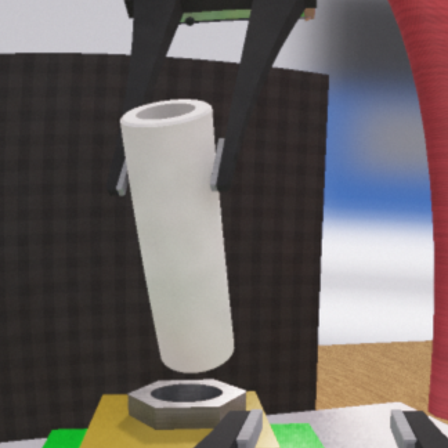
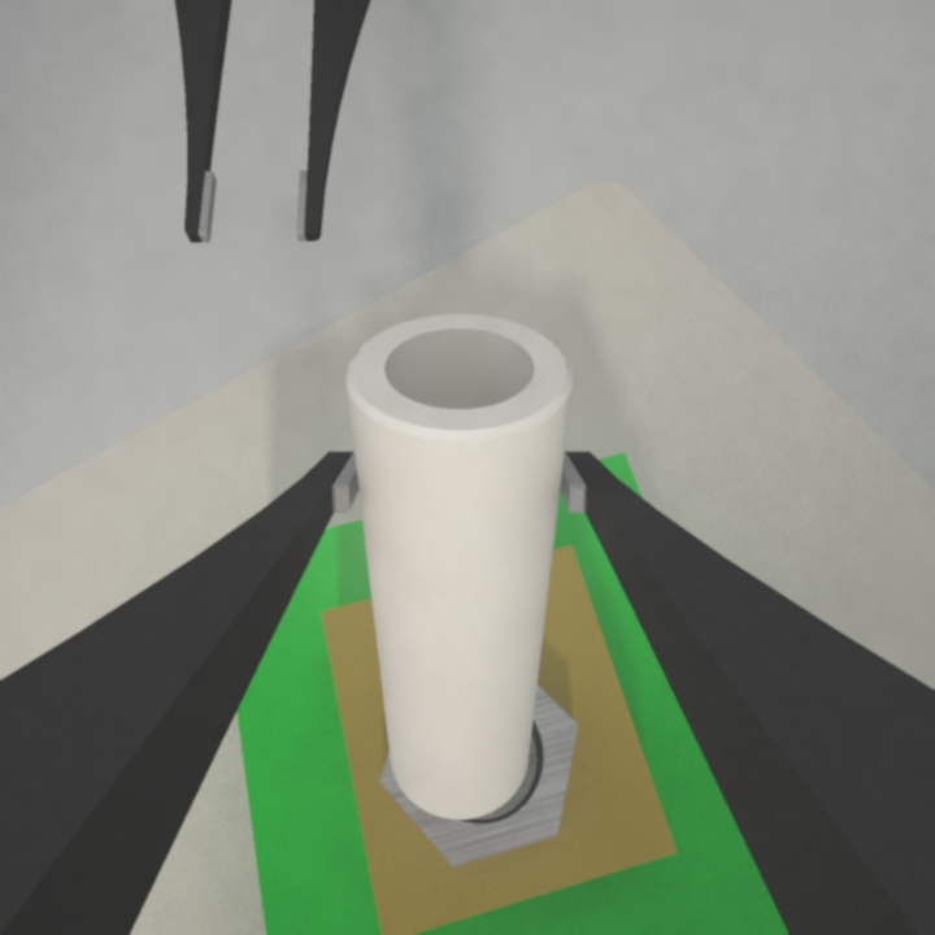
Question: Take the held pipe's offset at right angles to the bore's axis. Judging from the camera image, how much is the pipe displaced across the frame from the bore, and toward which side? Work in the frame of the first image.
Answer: 4.7 mm toward the right
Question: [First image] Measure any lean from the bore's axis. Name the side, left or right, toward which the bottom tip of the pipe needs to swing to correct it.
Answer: left
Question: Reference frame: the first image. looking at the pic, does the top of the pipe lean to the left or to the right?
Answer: left
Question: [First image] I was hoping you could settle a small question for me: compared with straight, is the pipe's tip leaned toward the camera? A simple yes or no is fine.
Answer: No
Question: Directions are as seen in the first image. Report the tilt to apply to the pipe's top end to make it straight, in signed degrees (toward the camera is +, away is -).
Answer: -26°
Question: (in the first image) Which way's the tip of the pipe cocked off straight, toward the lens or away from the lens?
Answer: Away
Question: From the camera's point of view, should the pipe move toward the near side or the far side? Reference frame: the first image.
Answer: Toward the far side.
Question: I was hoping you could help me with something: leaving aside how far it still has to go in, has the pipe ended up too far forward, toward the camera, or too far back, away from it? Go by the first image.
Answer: forward
